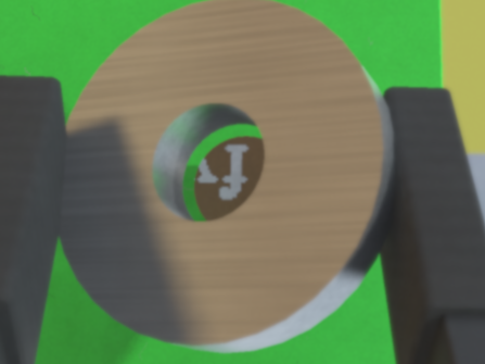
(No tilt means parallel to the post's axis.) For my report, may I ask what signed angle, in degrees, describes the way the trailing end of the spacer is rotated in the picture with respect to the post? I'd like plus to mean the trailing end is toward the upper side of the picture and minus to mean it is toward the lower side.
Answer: +6°
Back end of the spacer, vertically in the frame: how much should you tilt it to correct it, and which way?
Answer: 6°, down
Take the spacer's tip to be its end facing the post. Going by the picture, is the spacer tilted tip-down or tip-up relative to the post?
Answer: tip-down
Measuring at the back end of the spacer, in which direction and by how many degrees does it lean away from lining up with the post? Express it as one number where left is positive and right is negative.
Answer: +16°
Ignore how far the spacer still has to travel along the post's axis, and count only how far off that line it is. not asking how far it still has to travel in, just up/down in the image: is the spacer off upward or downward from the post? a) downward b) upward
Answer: a
